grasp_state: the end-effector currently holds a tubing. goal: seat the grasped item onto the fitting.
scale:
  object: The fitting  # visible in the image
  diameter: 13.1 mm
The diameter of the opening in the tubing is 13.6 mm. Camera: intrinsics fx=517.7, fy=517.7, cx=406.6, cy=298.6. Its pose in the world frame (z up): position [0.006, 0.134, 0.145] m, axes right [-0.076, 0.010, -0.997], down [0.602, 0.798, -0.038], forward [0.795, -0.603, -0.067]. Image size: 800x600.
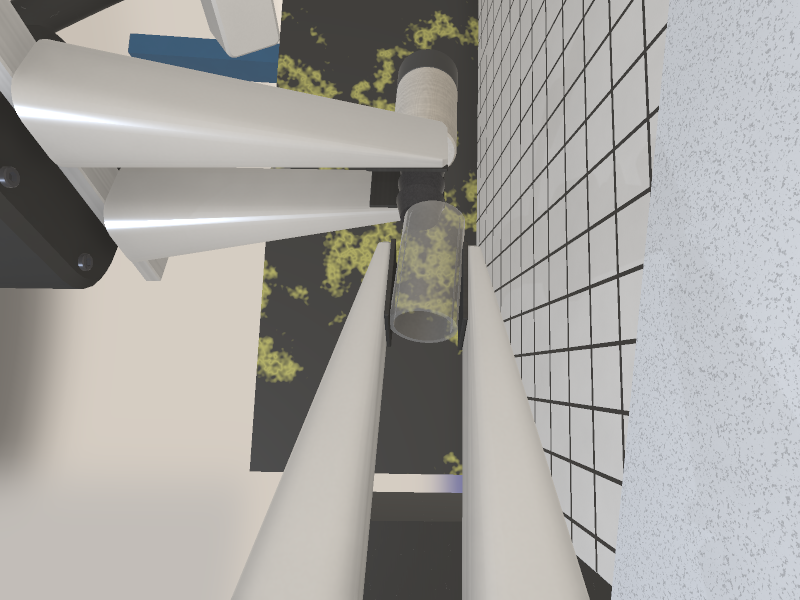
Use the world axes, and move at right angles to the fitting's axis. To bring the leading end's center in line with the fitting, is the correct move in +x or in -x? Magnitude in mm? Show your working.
Move right ≈ -4.1 mm, along [-0.07, 0.07, -1.00]
Move away from the camera ≈ 1.1 mm, along [0.99, -0.08, -0.07]
x: -4.1 × -0.07 + 1.1 × 0.99 = 1.4 mm
Final answer: +x, 1.4 mm
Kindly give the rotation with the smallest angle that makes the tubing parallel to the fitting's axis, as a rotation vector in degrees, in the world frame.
[-3, 0, 0]
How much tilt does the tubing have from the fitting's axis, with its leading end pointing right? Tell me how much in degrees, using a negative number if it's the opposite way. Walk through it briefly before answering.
Leading end at [434, 220]
30 mm back along its center line: [423, 319]
If it were straight, that would be at [430, 320]
The difference has a component of 7.0 px left
At about 4.33 px/mm, that's 7.0 / 4.33 = 1.6 mm
Its tail end leans asin(1.6 / 30) = 3° that way, so its leading end points right
Final answer: 3
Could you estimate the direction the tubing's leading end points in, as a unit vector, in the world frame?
[-0.09, -0.99, -0.12]
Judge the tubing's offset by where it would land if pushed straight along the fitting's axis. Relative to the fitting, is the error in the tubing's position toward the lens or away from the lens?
Toward the lens
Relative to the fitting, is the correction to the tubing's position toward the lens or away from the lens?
Away from the lens
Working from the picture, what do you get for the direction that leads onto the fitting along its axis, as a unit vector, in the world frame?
[-0.09, -0.99, -0.06]
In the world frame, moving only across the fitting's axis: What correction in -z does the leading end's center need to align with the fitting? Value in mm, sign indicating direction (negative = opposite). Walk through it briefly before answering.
Move right ≈ -4.1 mm, along [-0.07, 0.07, -1.00]
Move away from the camera ≈ 1.1 mm, along [0.99, -0.08, -0.07]
z: -4.1 × -1.0 + 1.1 × -0.07 = 4.0 mm
Final answer: -4.0
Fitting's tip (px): [419, 218]
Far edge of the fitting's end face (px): [418, 230]
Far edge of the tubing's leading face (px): [433, 240]
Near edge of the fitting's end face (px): [419, 204]
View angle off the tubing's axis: 49°
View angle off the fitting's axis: 49°
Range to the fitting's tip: 13.9 cm
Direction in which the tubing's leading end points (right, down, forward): [0.11, -0.84, 0.53]
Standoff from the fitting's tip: 1.7 mm
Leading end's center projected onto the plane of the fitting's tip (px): [434, 215]
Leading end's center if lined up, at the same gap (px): [419, 223]
